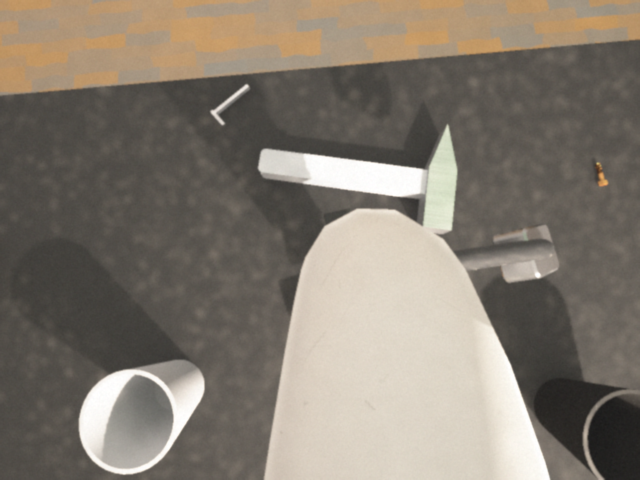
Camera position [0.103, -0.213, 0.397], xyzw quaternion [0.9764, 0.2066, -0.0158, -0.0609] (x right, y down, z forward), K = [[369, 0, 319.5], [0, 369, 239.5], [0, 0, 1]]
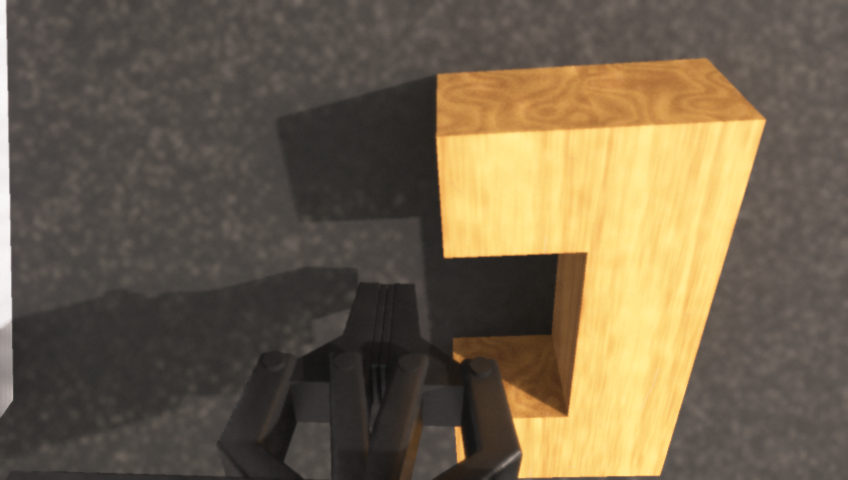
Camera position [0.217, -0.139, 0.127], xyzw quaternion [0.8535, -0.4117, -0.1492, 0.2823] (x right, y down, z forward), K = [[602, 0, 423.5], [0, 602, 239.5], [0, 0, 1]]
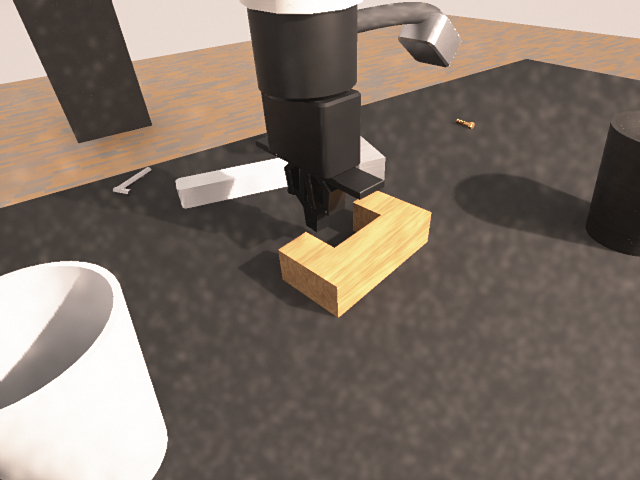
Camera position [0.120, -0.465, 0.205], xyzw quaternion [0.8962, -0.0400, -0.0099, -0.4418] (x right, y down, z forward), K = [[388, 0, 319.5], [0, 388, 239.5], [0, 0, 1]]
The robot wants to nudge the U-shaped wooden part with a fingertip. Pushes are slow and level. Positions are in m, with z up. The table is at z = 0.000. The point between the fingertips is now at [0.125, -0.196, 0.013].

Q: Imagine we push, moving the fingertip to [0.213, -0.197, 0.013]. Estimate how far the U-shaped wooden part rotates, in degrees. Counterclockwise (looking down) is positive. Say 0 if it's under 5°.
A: -38

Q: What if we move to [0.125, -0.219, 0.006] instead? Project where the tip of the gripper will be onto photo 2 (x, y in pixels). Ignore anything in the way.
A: [454, 322]

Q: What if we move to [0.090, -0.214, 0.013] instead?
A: [368, 397]

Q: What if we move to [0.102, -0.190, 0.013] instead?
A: [321, 340]
